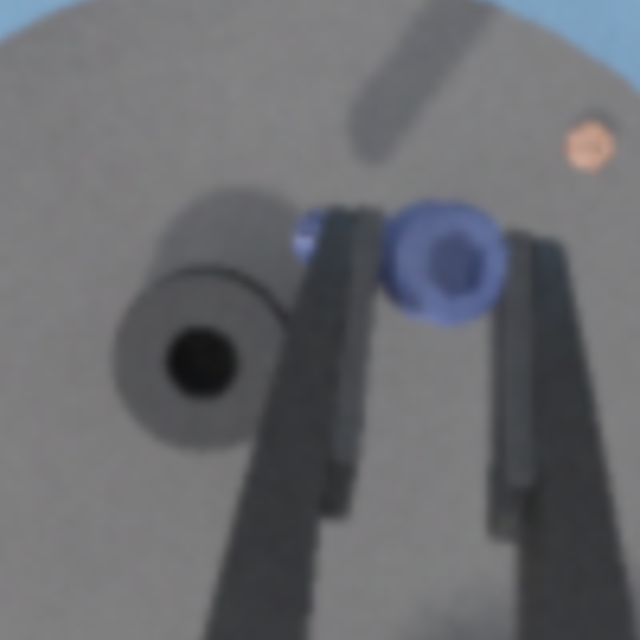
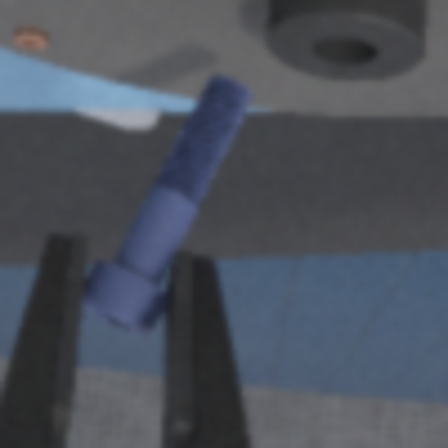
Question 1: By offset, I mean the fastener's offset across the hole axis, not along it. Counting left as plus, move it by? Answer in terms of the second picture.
-12.3 mm
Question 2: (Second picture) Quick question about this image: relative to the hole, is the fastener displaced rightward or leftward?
It's displaced leftward.
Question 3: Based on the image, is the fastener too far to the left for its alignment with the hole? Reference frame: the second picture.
Yes
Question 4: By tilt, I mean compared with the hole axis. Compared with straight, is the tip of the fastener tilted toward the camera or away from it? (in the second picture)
The tip is tilted 2.2° away from the camera.
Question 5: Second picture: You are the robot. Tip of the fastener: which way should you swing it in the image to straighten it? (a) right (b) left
b
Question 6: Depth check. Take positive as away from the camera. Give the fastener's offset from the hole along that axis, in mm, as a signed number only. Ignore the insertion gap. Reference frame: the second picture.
+11.1
